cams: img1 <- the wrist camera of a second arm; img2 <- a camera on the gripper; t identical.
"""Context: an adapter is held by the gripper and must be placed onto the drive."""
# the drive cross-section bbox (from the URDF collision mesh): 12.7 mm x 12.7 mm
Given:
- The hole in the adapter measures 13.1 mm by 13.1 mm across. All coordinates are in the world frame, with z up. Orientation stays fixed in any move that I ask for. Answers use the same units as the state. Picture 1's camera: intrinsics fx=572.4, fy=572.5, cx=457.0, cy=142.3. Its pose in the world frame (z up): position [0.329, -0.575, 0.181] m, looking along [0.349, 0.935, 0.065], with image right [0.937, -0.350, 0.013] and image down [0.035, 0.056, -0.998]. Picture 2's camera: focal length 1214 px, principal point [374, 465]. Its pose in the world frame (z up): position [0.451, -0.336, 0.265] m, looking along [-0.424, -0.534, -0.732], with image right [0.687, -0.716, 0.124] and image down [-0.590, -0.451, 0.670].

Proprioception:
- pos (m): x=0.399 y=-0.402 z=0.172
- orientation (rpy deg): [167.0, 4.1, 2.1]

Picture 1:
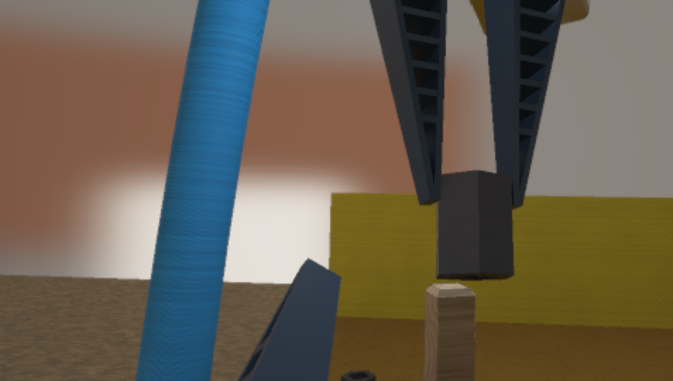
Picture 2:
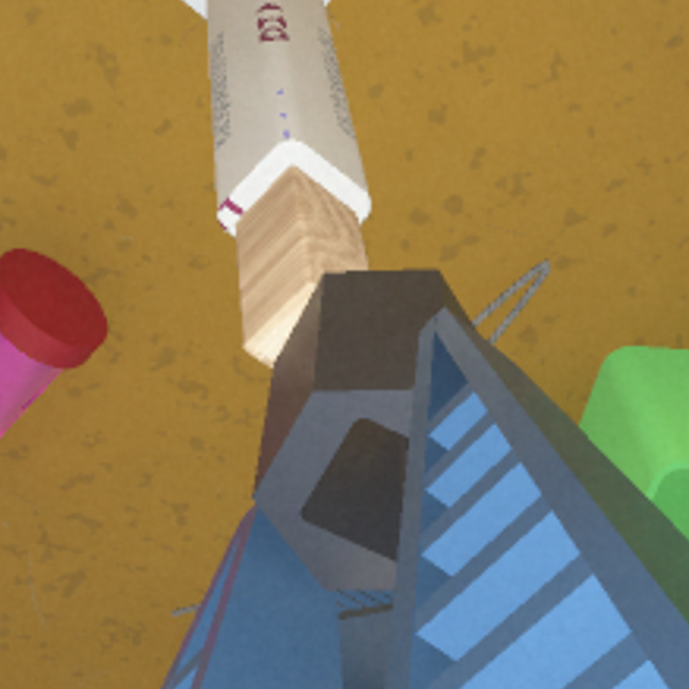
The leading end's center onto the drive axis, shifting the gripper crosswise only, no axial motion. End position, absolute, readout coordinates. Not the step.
x=0.393 y=-0.397 z=0.172
